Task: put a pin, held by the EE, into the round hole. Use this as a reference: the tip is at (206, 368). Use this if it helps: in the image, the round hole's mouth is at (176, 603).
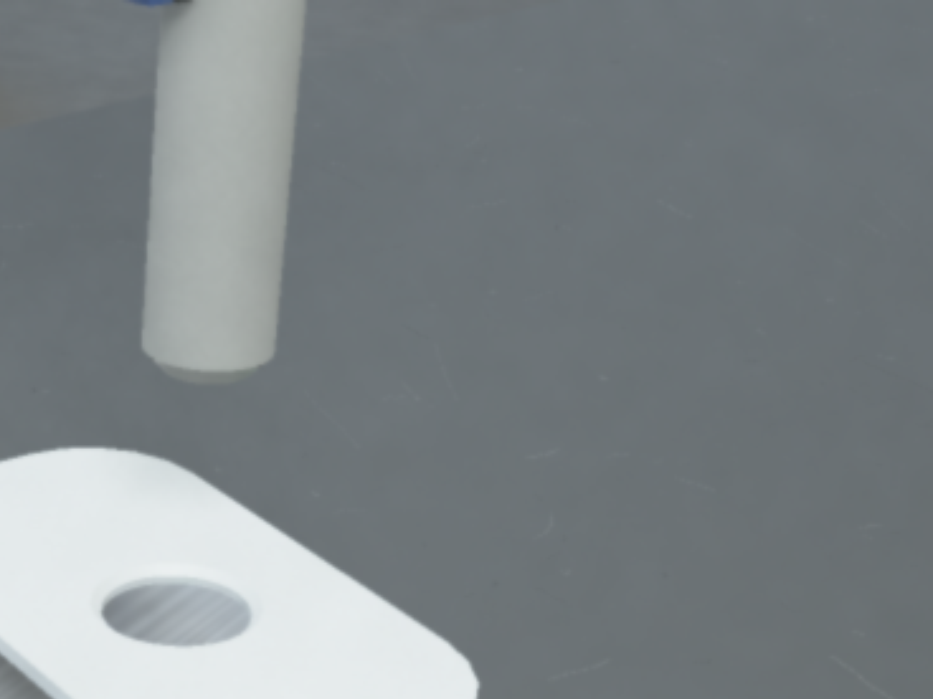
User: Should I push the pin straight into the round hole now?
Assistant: Not yet. Swing the pin's upper end 3° to the near side, pivoting on its tip. Shift the pin 1.4 mm left and 1.7 mm to the far side. Then push it straight in.
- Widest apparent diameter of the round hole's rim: 151 px
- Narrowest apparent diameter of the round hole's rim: 73 px
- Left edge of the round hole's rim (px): (101, 599)
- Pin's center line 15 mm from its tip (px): (219, 195)
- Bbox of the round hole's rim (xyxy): [101, 568, 252, 640]
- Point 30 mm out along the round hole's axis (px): (193, 295)
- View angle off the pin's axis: 70°
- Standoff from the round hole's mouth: 24.1 mm
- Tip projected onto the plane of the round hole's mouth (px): (191, 613)
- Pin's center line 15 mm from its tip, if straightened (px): (216, 198)
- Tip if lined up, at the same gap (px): (190, 360)
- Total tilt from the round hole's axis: 3°
